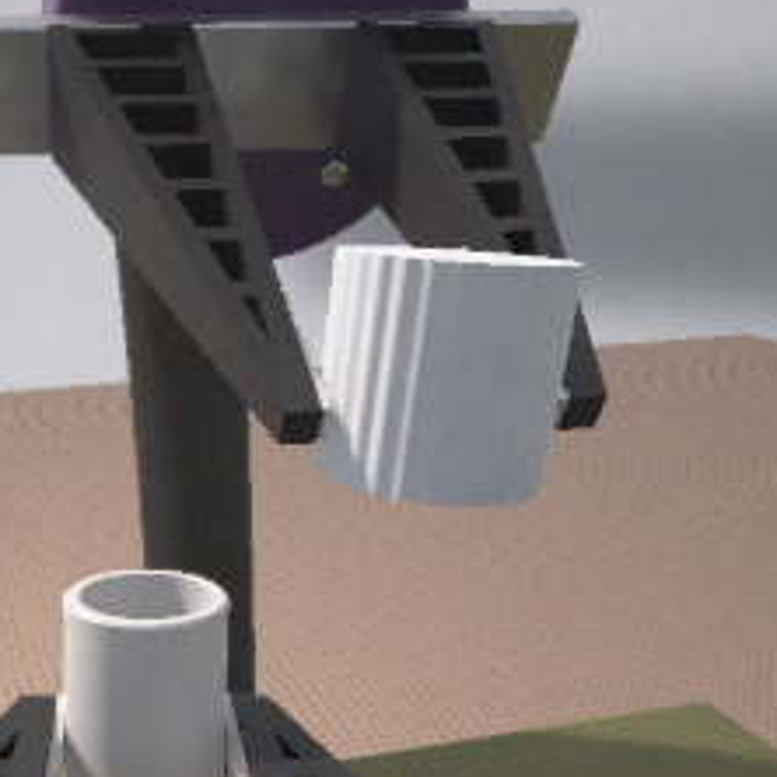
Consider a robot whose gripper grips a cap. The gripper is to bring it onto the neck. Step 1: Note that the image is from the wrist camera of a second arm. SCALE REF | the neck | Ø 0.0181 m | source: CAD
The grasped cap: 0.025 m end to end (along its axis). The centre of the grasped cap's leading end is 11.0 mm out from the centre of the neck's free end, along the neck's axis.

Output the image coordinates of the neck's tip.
(146, 594)
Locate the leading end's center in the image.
(422, 473)
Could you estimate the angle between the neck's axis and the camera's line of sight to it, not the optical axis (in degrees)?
70°
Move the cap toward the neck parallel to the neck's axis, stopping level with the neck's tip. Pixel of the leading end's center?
(414, 562)
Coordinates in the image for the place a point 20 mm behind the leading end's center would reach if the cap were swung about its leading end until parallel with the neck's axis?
(437, 299)
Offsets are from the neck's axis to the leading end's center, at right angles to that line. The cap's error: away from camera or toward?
Away from the camera.
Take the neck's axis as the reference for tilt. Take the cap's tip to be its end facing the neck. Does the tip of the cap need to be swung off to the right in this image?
Yes.
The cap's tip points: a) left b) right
a
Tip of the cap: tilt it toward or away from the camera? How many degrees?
Toward, 2°
